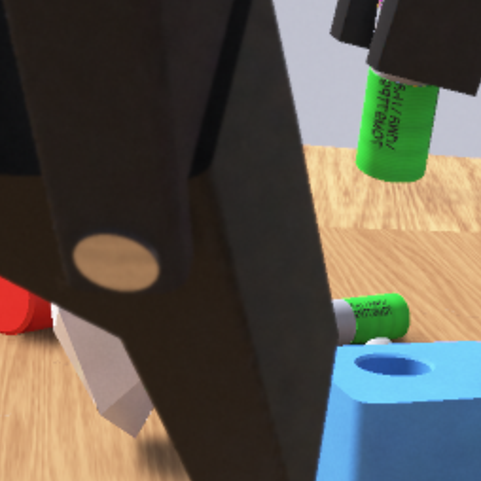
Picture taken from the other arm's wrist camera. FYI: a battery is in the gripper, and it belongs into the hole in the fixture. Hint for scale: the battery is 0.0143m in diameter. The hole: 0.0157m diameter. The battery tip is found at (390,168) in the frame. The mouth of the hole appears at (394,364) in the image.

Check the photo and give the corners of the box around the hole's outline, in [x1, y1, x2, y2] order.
[357, 353, 431, 375]
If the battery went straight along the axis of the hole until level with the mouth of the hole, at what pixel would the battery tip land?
(378,361)
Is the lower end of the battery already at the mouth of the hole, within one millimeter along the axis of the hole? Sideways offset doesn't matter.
no
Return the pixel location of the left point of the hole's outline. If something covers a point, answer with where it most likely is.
(357,361)
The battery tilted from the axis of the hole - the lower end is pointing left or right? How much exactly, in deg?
5° left
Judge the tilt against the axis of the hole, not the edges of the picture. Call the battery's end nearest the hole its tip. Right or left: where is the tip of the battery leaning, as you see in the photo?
left
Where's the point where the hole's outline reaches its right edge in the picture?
(431,366)
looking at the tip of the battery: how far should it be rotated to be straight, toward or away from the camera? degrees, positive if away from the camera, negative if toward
-15°
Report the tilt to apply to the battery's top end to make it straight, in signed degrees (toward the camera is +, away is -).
-15°
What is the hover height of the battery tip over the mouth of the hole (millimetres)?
41.0
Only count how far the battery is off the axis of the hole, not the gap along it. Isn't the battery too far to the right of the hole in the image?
No
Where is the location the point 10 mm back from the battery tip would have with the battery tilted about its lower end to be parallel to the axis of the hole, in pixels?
(393,119)
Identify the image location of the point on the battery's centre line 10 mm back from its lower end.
(397,123)
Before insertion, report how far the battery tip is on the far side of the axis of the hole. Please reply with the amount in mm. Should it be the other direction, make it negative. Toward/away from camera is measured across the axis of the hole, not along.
1.4
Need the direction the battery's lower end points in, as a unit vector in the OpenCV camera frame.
[-0.21, 0.82, 0.53]
